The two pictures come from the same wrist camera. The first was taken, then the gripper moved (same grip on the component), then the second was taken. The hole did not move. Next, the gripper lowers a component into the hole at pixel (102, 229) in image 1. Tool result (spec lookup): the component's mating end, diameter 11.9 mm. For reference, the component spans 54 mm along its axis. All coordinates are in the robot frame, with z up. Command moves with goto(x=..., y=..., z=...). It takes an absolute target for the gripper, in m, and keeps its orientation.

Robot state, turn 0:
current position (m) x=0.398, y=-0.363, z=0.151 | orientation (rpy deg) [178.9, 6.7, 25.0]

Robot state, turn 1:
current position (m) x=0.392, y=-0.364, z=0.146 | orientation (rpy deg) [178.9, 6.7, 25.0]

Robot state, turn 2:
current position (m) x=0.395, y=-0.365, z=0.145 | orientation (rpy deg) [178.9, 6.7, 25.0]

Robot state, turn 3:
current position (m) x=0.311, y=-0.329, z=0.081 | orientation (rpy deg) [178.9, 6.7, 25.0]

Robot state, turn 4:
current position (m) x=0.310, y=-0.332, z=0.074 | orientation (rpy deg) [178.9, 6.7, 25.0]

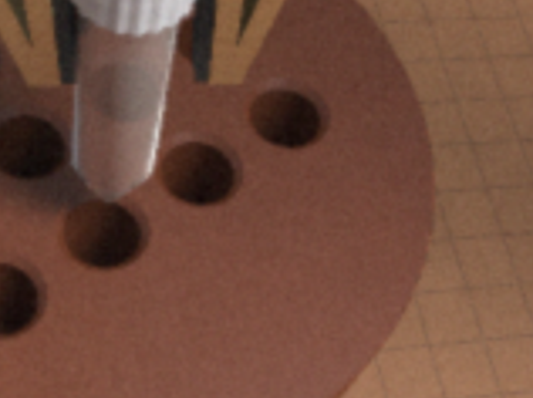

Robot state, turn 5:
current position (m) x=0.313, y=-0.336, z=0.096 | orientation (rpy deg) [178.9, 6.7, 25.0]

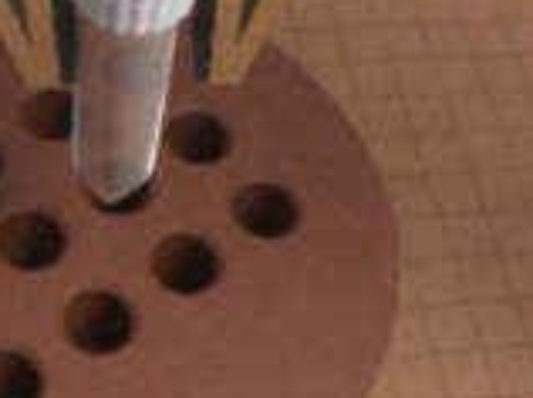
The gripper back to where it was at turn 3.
goto(x=0.311, y=-0.329, z=0.081)
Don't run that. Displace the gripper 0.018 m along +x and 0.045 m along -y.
goto(x=0.331, y=-0.381, z=0.096)
